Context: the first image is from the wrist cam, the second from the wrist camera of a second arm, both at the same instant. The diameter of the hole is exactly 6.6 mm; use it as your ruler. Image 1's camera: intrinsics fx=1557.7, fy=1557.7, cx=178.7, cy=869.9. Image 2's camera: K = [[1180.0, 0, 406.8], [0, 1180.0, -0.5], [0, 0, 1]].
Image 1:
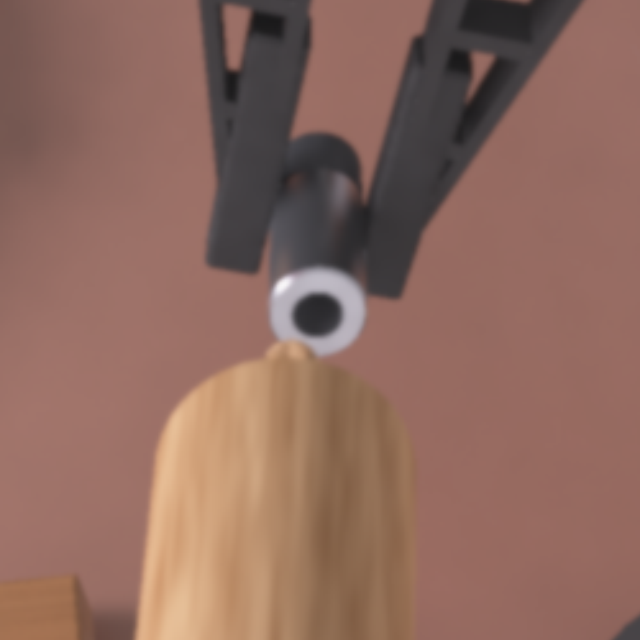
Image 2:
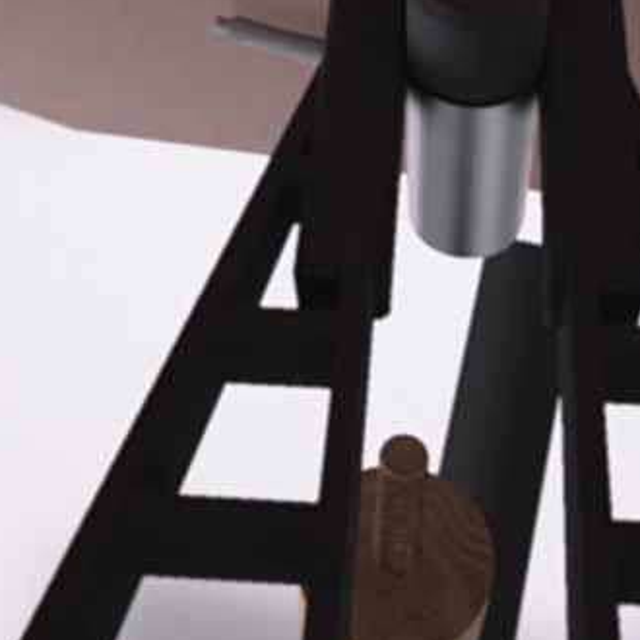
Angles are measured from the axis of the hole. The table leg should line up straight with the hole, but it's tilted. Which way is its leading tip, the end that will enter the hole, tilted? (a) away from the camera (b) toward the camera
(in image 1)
a

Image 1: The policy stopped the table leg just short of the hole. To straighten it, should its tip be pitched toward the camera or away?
Its tip should be pitched toward the camera.

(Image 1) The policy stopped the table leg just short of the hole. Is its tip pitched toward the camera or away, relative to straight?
Its tip is pitched away from the camera.

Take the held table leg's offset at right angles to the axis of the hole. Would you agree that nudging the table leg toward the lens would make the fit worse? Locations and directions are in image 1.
Yes

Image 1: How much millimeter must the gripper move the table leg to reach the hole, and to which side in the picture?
2.9 mm to the right
